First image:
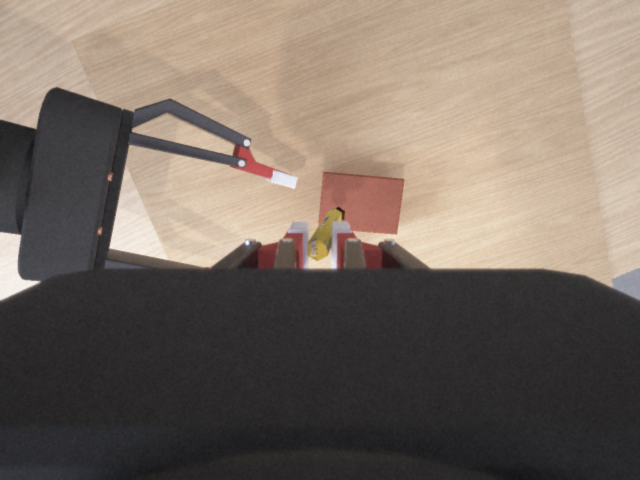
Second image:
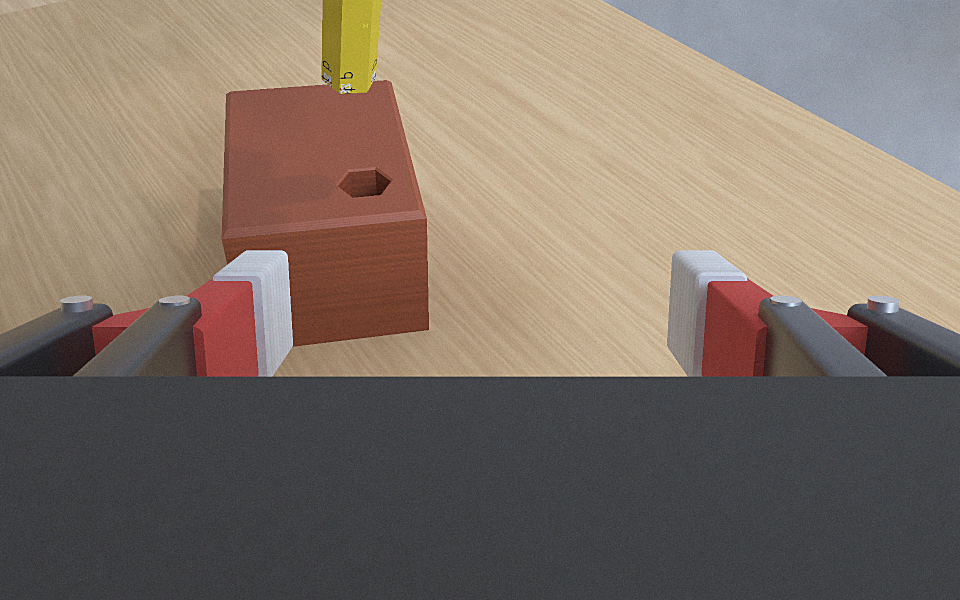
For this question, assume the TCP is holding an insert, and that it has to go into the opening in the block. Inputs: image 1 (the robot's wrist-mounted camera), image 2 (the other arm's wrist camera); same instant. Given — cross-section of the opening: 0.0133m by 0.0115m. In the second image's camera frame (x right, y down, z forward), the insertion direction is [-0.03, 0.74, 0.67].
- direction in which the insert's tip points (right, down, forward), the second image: [-0.15, 0.64, 0.75]
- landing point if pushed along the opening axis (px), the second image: (358, 193)
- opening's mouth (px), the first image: (338, 214)
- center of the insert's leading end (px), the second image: (348, 80)
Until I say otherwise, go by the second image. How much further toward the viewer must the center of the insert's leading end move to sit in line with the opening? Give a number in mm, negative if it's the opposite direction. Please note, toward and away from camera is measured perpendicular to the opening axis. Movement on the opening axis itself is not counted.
-4.8
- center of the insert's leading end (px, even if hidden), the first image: (334, 216)
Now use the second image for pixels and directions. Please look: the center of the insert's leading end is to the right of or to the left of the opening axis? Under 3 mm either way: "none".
none
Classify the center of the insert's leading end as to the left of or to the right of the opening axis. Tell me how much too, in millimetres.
left, 1.7 mm
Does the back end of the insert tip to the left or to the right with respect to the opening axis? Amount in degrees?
right, 6 degrees
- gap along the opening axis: 30.4 mm
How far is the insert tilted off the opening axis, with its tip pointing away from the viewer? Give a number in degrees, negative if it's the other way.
8
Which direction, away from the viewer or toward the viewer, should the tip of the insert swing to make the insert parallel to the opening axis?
toward
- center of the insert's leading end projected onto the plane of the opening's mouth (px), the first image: (332, 211)
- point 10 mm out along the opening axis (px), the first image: (338, 215)
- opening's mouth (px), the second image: (364, 181)
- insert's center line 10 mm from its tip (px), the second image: (350, 41)
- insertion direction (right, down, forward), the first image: [-0.01, -0.19, 0.98]
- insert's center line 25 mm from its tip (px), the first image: (330, 223)
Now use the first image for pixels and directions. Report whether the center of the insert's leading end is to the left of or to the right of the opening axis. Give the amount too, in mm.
left, 4.5 mm
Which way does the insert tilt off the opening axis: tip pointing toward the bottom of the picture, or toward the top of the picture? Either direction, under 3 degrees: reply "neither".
up
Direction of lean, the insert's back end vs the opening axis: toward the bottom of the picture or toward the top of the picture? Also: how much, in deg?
down, 5 degrees
